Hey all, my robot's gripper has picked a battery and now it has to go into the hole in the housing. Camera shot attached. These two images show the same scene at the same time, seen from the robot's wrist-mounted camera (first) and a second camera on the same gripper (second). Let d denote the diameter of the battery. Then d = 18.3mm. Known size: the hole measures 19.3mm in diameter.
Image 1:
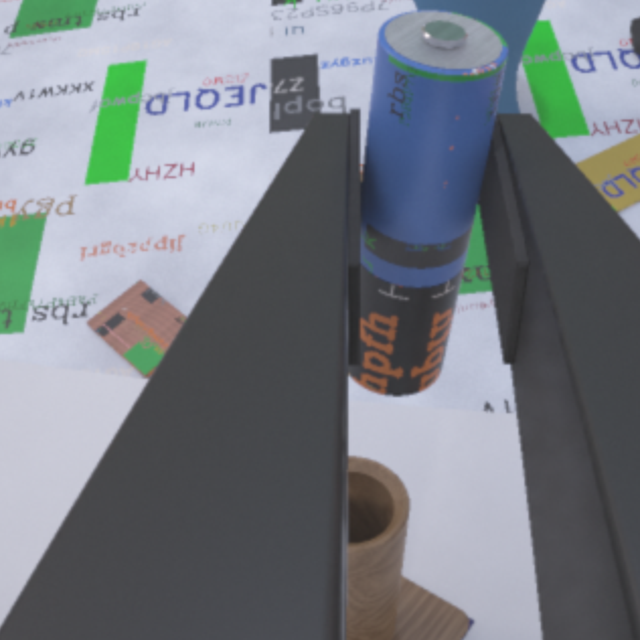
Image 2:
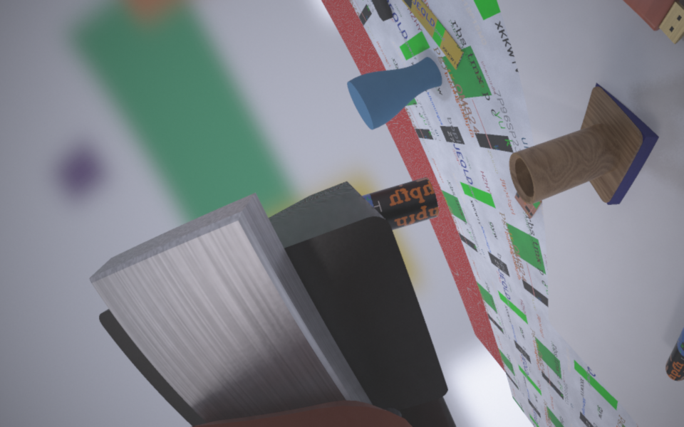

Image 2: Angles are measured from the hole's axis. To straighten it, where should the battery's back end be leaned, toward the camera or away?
It should be leaned away from the camera.

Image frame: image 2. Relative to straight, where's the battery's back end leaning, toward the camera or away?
It's leaning toward the camera.

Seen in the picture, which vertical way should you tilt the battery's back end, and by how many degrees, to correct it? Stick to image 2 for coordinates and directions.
Down, 3°

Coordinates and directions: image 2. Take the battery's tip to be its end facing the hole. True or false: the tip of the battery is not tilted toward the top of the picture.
True

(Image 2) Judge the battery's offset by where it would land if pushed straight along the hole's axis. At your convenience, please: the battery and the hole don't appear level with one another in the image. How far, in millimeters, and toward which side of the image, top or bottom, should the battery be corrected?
Toward the bottom, 5.9 mm

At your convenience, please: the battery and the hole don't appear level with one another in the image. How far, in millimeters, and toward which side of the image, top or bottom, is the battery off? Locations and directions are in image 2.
Toward the top, 5.9 mm

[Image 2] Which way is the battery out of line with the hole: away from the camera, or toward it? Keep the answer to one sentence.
It is out of line toward the camera.
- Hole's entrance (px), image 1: [349, 501]
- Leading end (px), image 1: [392, 359]
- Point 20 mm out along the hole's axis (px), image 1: [352, 443]
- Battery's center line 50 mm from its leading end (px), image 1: [429, 127]
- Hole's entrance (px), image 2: [521, 178]
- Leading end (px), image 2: [432, 196]
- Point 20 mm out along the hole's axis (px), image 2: [484, 192]
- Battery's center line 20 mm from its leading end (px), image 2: [389, 209]
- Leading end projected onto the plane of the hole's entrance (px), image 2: [519, 166]
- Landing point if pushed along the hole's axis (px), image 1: [380, 502]

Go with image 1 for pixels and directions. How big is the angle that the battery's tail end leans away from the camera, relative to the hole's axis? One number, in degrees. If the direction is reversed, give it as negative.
-1

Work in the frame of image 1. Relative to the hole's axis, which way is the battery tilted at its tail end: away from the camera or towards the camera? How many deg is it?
Towards, 1 degree
